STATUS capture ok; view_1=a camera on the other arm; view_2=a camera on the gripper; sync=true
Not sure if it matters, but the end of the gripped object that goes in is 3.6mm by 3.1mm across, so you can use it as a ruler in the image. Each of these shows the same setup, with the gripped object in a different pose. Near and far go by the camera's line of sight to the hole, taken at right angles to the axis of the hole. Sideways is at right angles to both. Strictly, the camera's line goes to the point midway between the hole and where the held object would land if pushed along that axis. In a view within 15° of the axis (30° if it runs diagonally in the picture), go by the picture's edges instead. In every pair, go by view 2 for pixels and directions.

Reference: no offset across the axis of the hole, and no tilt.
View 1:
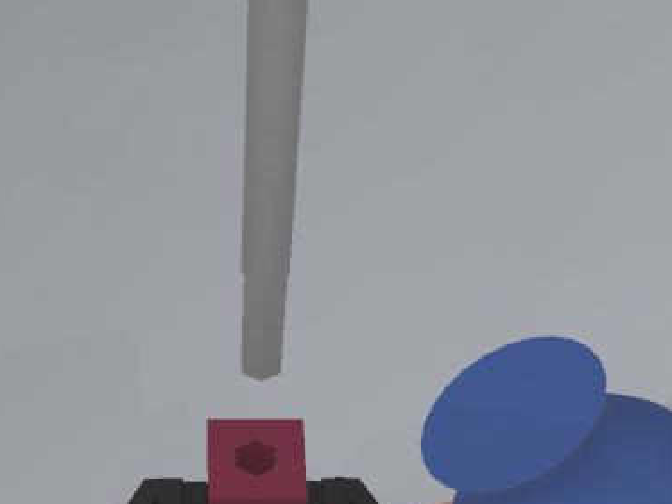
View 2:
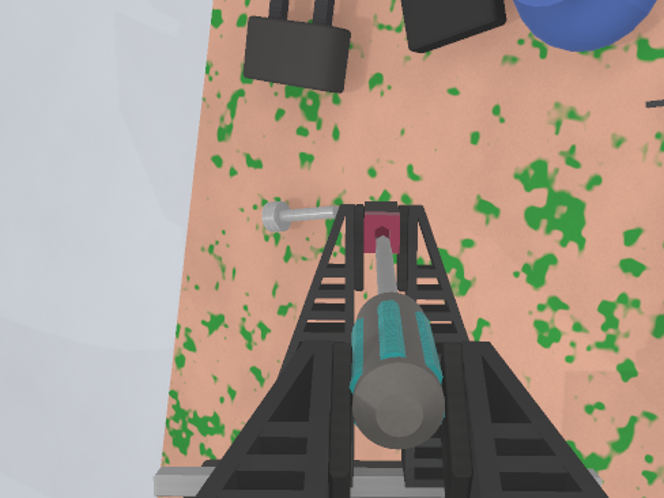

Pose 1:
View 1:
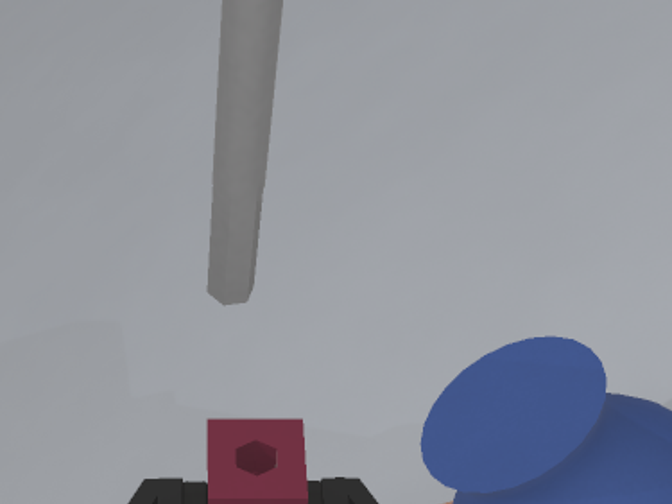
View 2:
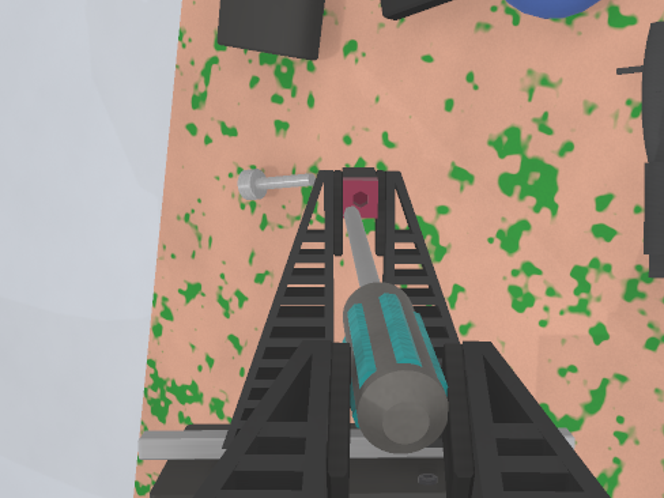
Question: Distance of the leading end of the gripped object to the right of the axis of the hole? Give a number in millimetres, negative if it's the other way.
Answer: -2.5
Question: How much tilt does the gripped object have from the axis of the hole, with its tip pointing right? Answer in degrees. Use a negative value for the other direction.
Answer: -2.4
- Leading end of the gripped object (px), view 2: (351, 213)
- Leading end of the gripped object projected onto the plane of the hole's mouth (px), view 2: (350, 198)

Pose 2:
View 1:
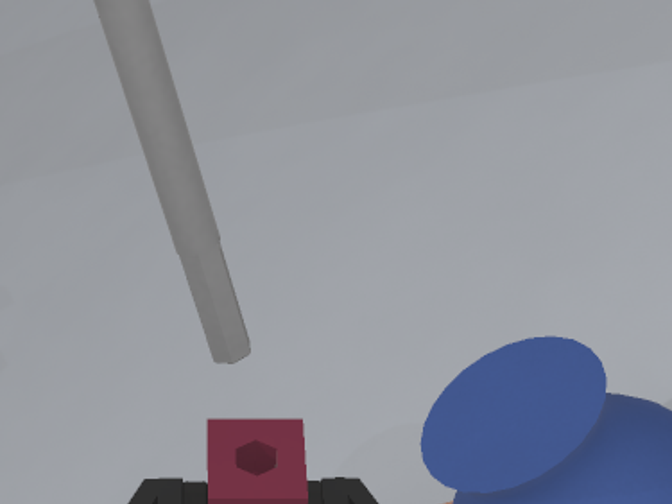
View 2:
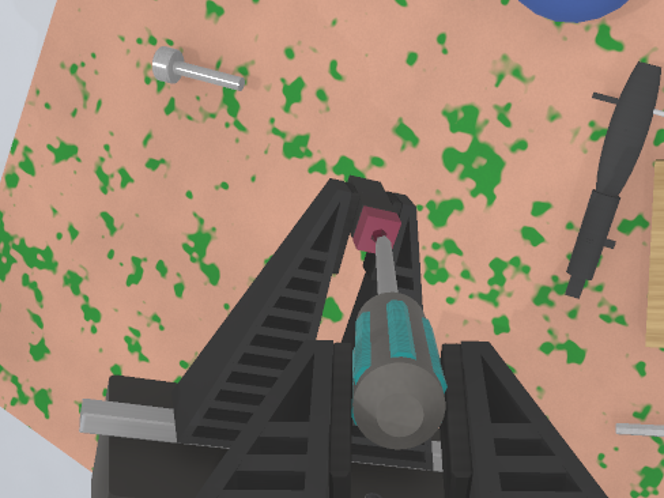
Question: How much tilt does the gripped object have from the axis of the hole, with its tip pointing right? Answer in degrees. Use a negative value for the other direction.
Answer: 3.5
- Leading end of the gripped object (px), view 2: (383, 243)
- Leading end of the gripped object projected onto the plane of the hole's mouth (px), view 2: (374, 223)

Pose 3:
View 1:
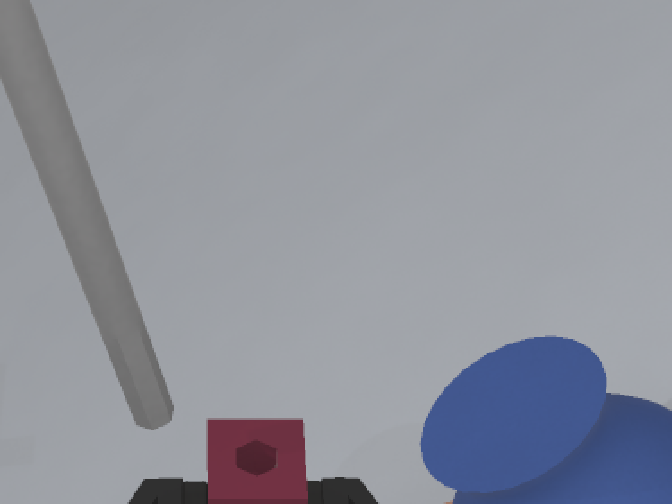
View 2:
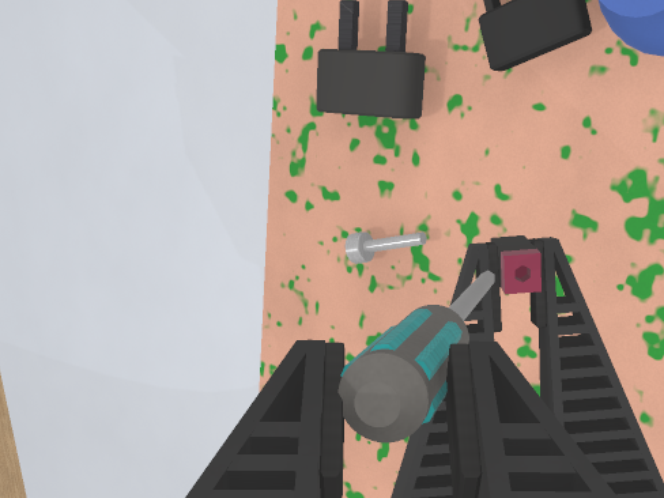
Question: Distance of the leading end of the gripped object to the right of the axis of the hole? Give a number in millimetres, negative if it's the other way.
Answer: -8.6
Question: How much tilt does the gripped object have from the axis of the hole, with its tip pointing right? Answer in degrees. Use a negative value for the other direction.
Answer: 14.2
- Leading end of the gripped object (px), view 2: (487, 278)
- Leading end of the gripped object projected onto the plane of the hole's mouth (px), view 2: (485, 273)
